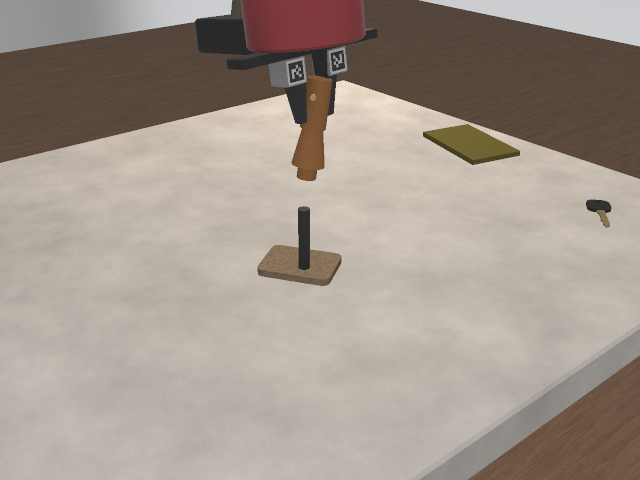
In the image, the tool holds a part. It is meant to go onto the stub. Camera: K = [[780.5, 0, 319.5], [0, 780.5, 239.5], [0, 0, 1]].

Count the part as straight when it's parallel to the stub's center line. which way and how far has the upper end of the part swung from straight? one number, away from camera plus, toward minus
+7°
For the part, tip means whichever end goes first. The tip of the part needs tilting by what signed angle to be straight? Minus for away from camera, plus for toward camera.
-7°
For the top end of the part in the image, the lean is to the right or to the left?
right
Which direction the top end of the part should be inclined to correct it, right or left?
It should be inclined to the left.
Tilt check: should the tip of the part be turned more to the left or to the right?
right
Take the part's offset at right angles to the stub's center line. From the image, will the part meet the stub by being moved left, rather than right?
Yes
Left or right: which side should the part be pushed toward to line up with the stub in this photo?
left
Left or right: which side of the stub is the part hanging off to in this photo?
right
